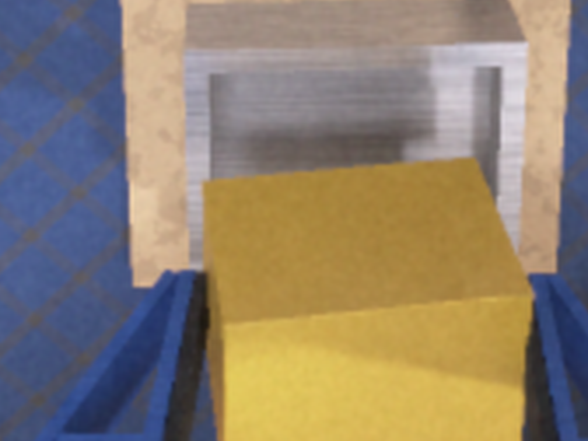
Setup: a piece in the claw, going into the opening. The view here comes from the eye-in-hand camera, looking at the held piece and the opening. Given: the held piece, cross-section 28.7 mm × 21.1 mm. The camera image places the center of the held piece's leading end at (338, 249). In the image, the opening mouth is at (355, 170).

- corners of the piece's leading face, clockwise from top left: (201, 179), (474, 155), (464, 314), (205, 342)
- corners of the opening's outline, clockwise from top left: (208, 73), (502, 65), (495, 262), (212, 272)
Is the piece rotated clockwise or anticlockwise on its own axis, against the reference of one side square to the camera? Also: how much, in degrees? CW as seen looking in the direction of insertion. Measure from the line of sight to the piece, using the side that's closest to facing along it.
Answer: 13 deg clockwise
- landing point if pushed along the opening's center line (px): (331, 192)
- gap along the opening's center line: 12.1 mm
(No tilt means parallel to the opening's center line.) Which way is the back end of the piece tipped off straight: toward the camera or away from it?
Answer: The back end is tipped away from the camera.
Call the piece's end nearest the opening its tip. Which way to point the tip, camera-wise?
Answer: Away from the camera.
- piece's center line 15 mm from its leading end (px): (363, 346)
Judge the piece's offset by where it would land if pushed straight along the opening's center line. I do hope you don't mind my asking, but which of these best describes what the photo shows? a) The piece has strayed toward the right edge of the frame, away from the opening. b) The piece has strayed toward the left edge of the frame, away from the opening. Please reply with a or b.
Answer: b
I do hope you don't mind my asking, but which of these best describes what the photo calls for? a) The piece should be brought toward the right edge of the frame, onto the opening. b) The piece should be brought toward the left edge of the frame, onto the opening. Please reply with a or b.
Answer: a
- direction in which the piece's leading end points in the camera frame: [-0.18, -0.39, 0.90]
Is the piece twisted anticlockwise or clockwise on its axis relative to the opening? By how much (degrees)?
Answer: 0 deg
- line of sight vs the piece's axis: 39 deg
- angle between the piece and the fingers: 12 deg
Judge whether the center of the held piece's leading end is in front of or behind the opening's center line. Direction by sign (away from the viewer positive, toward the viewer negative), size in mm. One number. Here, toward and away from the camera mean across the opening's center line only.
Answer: 2.3
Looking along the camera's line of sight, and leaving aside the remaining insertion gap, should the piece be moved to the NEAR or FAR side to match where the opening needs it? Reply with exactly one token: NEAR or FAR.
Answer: NEAR
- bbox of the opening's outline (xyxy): [208, 65, 502, 272]
